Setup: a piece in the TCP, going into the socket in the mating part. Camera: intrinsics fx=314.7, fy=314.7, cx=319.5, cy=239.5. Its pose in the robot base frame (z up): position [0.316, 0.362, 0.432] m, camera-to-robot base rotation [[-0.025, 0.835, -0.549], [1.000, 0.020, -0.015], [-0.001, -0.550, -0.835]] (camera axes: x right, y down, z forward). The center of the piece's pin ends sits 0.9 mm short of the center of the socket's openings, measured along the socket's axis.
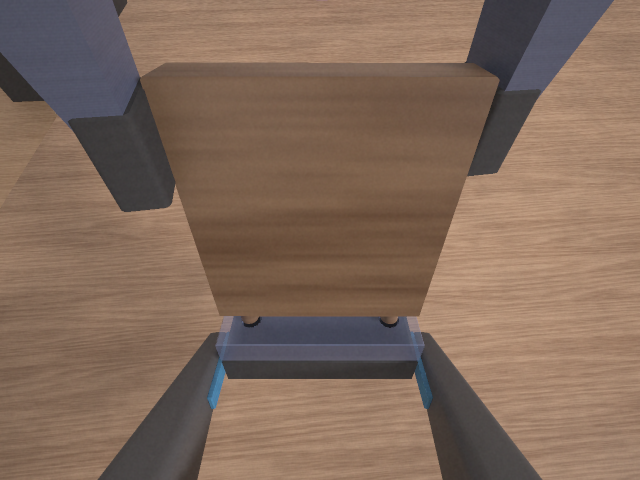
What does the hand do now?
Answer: It's lined up and straight, so push it straight in.

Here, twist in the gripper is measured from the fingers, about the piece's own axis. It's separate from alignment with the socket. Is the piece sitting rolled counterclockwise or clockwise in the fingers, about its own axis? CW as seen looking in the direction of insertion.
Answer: Clockwise

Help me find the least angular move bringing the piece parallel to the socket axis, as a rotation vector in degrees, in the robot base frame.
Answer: [0, 0, 0]

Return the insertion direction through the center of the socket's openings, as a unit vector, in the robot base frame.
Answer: [0.28, 0.01, -0.96]
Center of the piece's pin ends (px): (319, 317)
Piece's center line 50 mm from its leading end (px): (319, 190)
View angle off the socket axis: 36 deg
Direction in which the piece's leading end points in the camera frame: [0.00, 0.76, 0.65]
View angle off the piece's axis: 36 deg
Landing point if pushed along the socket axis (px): (319, 319)
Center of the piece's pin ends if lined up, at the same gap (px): (320, 317)
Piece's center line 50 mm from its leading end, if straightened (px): (319, 190)
